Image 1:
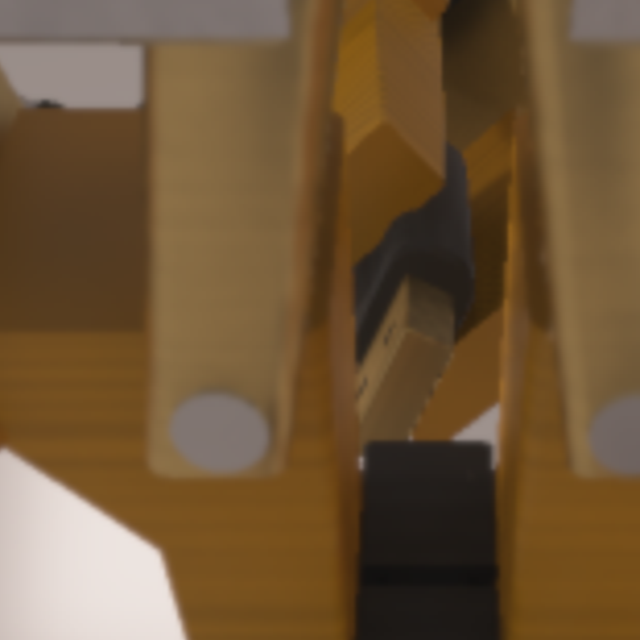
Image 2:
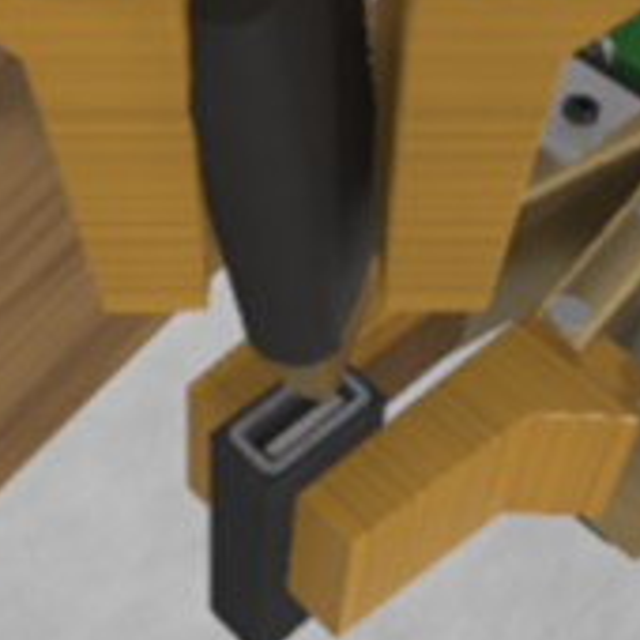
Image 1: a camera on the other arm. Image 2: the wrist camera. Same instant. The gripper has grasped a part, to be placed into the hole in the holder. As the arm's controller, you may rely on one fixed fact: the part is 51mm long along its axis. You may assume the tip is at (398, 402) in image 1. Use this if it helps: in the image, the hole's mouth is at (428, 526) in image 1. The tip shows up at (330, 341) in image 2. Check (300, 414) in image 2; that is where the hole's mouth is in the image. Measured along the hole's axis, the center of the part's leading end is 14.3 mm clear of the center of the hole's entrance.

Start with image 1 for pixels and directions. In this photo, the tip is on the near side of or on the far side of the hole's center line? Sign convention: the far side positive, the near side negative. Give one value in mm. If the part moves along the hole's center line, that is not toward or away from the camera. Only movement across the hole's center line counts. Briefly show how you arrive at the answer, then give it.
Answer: Image 1: tip at (398, 402), hole at (428, 526)
Image 2: tip at (330, 341), hole at (300, 414)
Let g be the gap along the axis, d the offset away from image 1's camera, and s the offset to the right in image 1
s ≈ -2.5 mm
In image 1 it looks 9.9 mm out along the axis: 0.67 g - 0.74 d - 0.01 s = 9.9
In image 2 it looks 2.2 mm across the axis (right is positive): -0.66 d - 0.75 s = 2.2
Solving: g = 14.2 mm, d = -0.5 mm
Answer: -0.5
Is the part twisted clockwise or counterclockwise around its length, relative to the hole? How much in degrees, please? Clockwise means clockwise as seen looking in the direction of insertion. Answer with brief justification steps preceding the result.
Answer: Across its tip, its midline runs from (373, 391) to (423, 413)
Matched to the hole, that would run from (370, 402) to (425, 402)
So it's rolled about 26° counterclockwise
Answer: Counterclockwise, 26°
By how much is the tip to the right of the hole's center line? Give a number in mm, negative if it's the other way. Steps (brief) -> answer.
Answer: Tip at (398, 402), hole at (428, 526)
Gap along the axis ≈ 14.3 mm
Pushed straight in, it lands at (395, 521)
Its miss has a component of 33.1 px left
Scale that way ≈ 13.34 px/mm
Offset = 33.1 / 13.34 = 2.5 mm
Answer: -2.5
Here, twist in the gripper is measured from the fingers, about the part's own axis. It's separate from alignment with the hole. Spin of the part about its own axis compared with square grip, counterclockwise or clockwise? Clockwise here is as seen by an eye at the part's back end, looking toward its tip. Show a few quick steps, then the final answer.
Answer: Across its tip, its midline runs from (373, 391) to (423, 413)
Square in the fingers, that would run from (378, 383) to (417, 421)
So it's rolled about 21° clockwise
Answer: Clockwise
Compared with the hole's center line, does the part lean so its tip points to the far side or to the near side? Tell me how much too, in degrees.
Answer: Near side, 13°
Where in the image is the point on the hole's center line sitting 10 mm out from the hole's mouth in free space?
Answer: (428, 441)
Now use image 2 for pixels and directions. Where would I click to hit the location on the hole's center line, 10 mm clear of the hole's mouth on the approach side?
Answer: (305, 355)
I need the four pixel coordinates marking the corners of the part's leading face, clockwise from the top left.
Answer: (329, 281), (374, 293), (331, 405), (284, 391)
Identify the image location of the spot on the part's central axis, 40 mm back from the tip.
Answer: (277, 62)
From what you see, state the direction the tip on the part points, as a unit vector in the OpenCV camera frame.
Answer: [0.11, 0.57, 0.82]
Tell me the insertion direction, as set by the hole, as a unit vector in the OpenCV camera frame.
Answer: [-0.05, 0.69, 0.73]
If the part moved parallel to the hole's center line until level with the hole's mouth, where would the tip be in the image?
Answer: (321, 427)
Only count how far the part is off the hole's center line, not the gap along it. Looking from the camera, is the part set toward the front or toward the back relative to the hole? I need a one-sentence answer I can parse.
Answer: It is set toward the front.
